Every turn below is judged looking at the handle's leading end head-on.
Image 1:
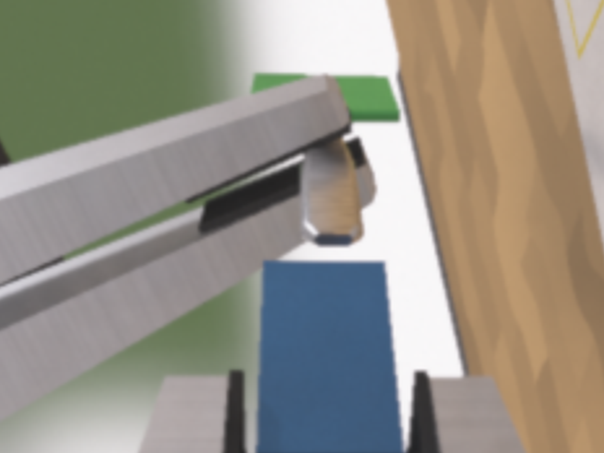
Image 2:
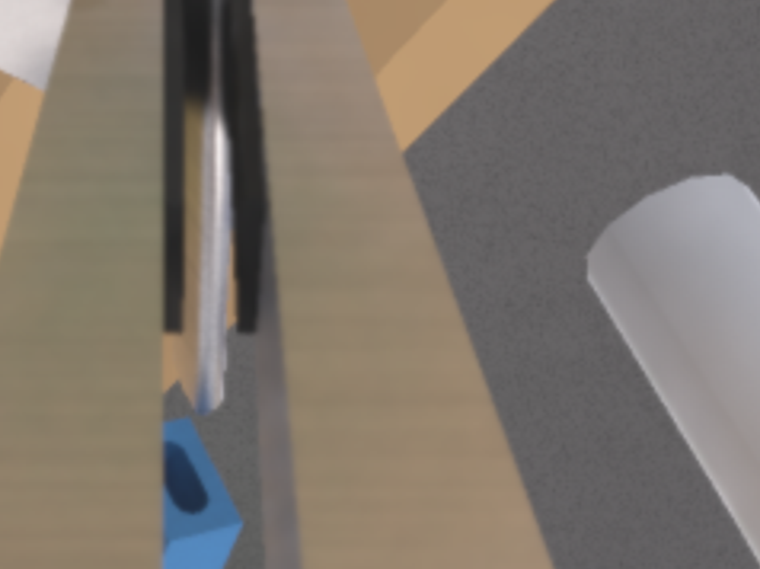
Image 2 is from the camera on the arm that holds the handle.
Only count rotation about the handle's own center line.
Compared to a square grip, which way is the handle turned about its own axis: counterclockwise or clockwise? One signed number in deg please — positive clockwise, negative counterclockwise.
24.4
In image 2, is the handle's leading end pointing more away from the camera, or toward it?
Away
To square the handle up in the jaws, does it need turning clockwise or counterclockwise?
Counterclockwise
